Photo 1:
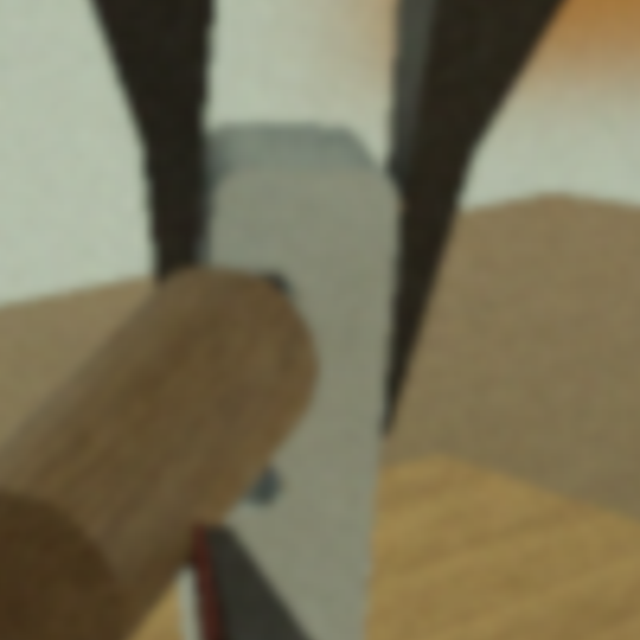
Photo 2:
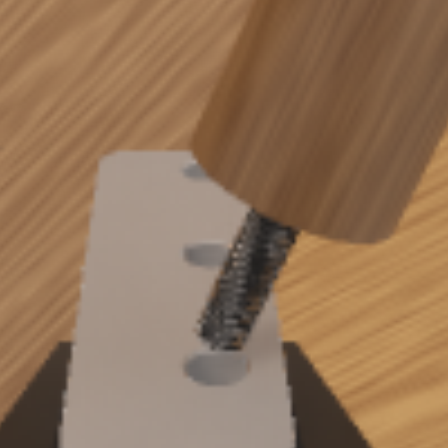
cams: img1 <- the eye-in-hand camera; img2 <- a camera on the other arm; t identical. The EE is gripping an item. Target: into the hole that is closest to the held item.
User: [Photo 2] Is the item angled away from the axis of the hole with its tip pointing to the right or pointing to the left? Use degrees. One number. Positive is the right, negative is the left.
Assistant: -21
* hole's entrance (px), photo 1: (267, 298)
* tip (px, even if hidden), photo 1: (269, 308)
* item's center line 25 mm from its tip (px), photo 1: (211, 373)
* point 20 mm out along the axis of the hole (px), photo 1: (285, 354)
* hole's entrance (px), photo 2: (216, 366)
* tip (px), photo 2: (218, 338)
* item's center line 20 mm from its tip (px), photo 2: (291, 185)
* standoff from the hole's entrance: 3.5 mm
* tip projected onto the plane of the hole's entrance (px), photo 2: (217, 365)
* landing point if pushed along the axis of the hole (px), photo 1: (266, 299)
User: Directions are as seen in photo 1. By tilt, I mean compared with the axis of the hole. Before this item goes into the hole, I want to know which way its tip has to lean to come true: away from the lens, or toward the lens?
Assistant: Toward the lens
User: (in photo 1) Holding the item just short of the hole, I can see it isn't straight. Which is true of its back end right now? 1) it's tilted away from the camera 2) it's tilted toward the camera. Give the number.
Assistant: 2
